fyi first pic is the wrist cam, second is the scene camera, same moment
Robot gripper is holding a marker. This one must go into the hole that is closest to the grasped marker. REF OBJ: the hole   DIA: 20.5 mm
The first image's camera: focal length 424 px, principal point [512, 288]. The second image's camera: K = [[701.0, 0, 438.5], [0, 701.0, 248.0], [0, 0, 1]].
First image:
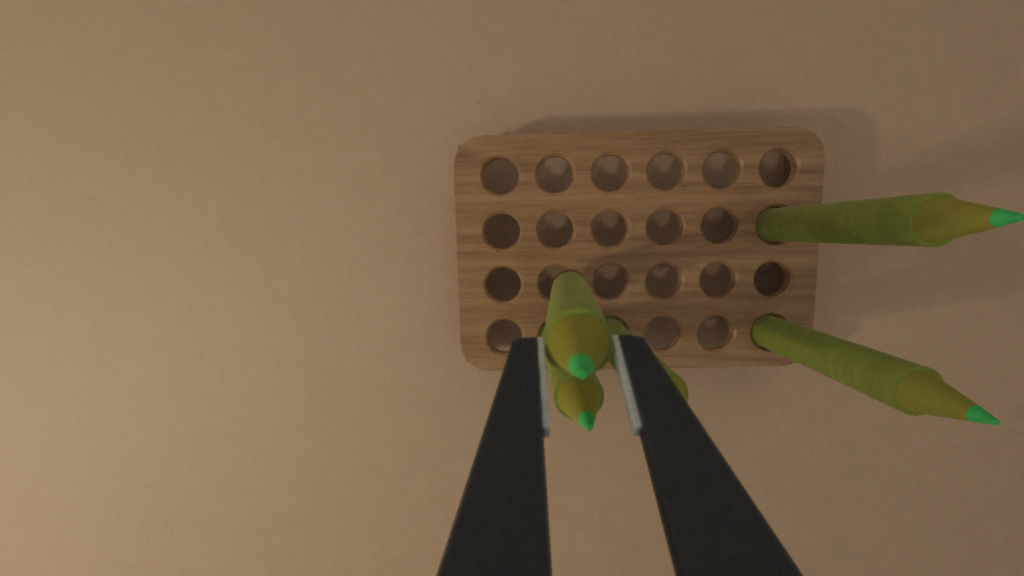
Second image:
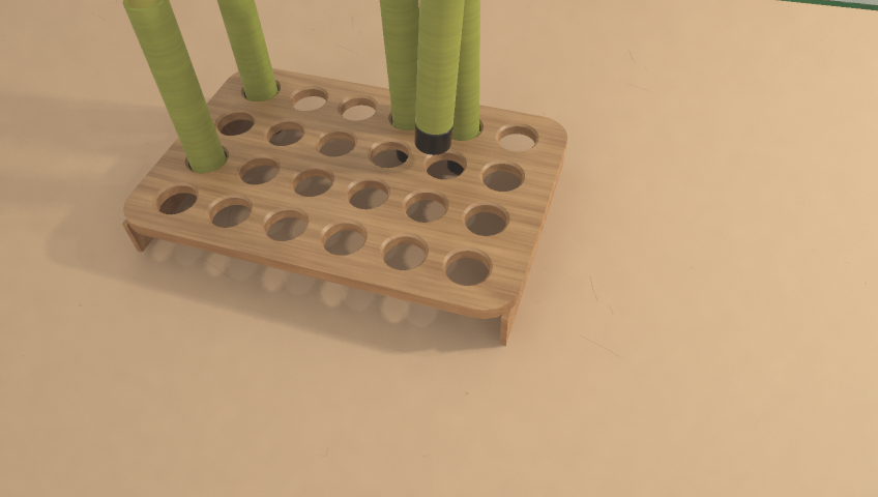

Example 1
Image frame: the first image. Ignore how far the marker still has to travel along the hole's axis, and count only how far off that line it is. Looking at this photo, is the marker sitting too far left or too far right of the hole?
It's sitting too far right.
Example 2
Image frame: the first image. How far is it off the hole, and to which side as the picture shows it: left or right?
5.9 mm to the right
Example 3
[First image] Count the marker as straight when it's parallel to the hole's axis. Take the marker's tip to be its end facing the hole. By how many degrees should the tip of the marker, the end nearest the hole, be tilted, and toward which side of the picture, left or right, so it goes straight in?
5° to the left
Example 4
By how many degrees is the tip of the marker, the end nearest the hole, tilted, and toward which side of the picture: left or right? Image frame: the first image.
5° to the right
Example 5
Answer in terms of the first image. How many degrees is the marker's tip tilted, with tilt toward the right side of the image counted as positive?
5°
